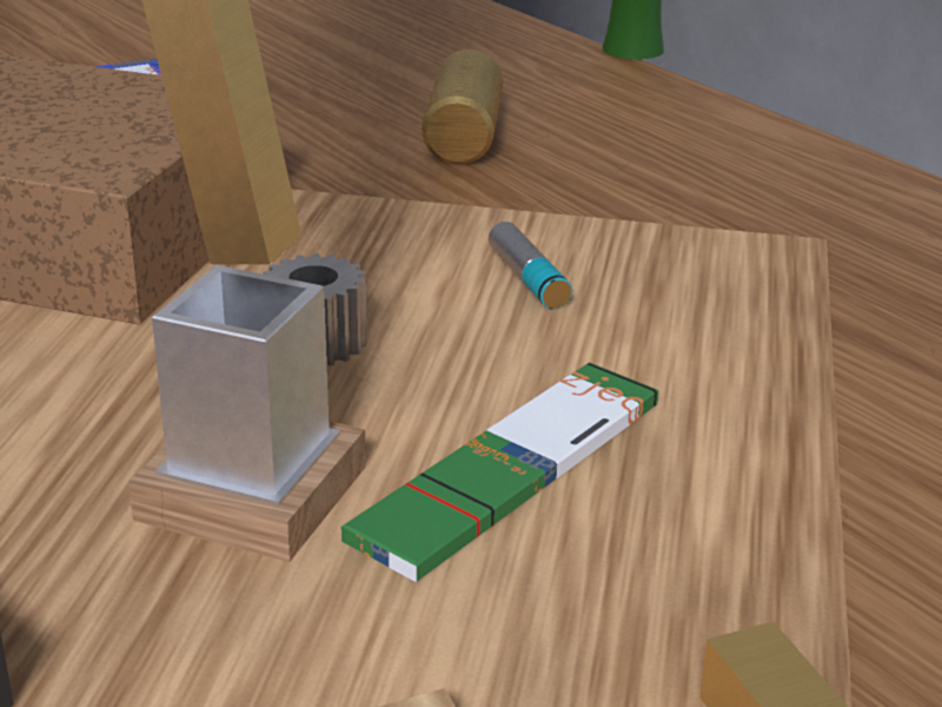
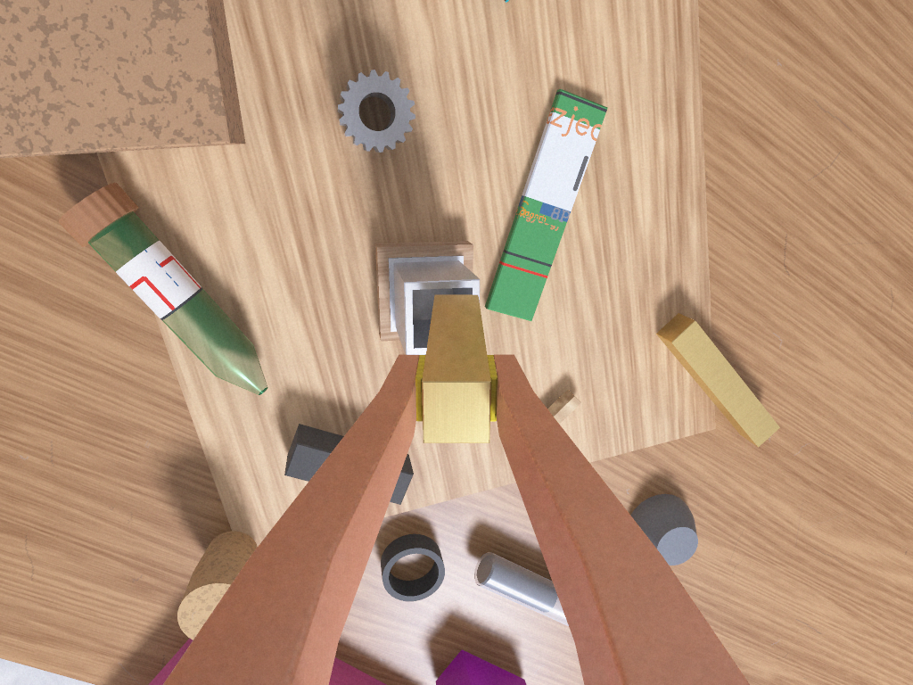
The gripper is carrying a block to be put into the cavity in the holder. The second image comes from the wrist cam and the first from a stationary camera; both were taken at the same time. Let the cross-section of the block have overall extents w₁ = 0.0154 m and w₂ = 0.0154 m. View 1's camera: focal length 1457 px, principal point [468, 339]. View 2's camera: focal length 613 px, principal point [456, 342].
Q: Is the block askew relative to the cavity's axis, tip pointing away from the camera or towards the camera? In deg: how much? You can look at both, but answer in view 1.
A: Towards, 5.5°
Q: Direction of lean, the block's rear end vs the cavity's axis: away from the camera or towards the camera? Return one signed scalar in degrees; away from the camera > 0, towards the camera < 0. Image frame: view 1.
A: 5.5
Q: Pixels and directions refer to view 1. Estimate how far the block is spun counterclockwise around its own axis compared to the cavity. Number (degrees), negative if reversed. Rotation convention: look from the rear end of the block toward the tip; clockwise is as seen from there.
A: 0.0
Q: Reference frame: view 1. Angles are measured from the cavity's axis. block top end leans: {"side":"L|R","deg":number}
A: {"side":"L","deg":9.5}
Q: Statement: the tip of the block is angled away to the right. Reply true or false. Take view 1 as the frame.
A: true
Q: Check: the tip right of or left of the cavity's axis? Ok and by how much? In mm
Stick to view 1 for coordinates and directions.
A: Right, 4.5 mm
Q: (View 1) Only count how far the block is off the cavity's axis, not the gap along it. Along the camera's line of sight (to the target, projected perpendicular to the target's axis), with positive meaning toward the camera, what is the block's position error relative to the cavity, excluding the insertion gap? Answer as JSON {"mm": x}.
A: {"mm": -1.8}
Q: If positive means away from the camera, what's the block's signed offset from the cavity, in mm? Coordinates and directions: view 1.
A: +1.8 mm
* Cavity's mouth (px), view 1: [239, 300]
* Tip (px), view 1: [256, 251]
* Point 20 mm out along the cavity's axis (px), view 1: [234, 219]
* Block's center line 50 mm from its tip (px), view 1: [203, 32]
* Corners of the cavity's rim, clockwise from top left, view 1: [170, 312], [220, 271], [306, 288], [260, 331]
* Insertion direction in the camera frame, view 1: [-0.02, 0.87, 0.49]
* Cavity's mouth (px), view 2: [442, 318]
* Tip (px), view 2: [456, 315]
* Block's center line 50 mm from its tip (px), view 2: [456, 362]
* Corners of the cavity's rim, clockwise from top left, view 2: [412, 289], [472, 287], [472, 345], [413, 348]
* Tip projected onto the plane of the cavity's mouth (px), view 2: [450, 307]
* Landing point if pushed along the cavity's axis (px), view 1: [259, 295]
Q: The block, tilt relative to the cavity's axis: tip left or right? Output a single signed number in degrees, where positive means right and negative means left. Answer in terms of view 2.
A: 11.0
